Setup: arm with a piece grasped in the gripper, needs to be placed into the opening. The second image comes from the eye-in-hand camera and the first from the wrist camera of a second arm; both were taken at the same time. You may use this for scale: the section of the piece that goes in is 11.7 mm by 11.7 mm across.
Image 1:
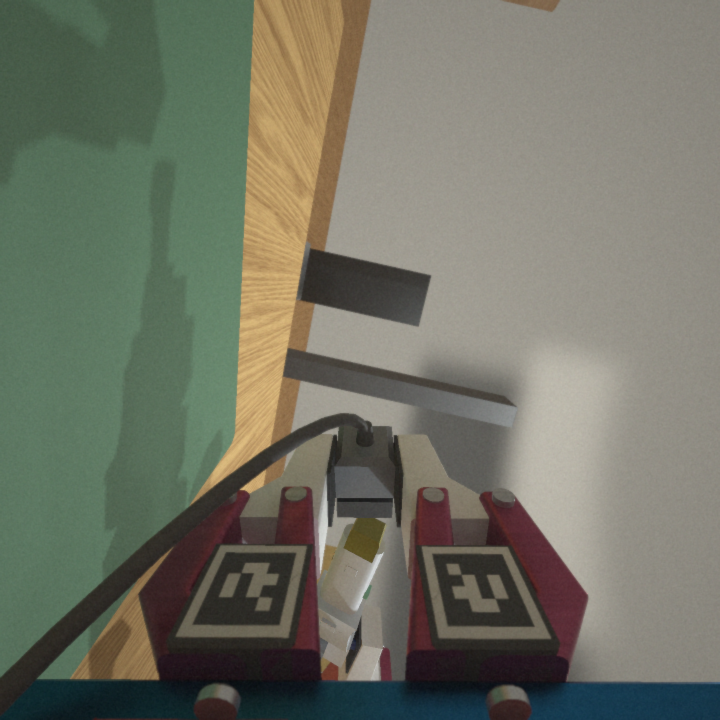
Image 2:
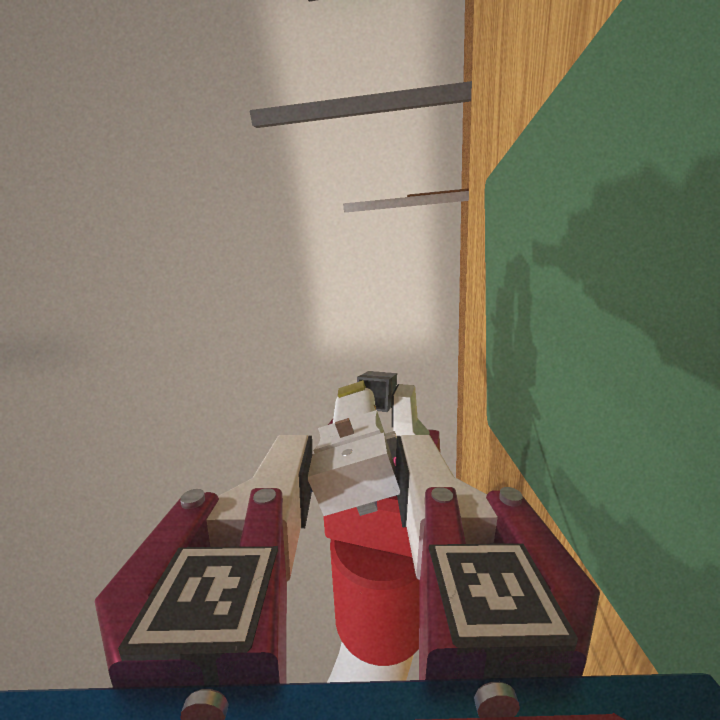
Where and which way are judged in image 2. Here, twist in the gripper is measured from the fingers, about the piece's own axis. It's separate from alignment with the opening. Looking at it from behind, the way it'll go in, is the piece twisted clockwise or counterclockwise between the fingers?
counterclockwise
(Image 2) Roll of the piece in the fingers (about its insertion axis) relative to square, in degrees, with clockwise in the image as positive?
-18.8°
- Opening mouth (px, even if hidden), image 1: (364, 494)
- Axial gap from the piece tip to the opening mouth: 22.9 mm
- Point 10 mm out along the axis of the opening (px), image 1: (364, 514)
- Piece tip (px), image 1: (369, 526)
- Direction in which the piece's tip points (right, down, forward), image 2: [-0.03, -0.29, 0.96]
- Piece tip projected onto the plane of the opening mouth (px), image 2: (368, 385)
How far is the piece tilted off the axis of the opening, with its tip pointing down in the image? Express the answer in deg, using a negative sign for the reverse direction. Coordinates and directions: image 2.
-10.6
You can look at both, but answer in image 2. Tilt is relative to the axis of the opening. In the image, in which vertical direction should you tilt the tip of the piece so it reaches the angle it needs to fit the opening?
Down
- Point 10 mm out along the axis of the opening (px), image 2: (366, 398)
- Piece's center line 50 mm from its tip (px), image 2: (354, 456)
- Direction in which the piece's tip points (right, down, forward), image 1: [0.32, -0.90, -0.31]
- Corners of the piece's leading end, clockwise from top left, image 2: (340, 387), (362, 381), (369, 401), (347, 408)
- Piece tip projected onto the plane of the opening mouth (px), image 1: (370, 484)
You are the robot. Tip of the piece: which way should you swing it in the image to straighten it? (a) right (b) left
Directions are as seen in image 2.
a
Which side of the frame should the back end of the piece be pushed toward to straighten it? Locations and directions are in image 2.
Left
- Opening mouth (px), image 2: (372, 394)
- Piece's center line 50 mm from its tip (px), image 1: (332, 614)
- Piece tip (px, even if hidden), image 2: (355, 394)
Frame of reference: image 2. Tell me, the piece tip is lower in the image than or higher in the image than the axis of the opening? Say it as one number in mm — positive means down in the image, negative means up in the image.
-4.6
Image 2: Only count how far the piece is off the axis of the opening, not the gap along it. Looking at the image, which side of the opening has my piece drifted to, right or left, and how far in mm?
Left, 1.8 mm
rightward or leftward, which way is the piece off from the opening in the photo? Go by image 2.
leftward
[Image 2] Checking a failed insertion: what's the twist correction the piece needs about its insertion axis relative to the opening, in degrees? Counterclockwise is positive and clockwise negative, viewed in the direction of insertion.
-18.8°
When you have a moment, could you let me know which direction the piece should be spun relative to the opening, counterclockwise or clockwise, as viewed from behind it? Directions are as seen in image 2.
Clockwise
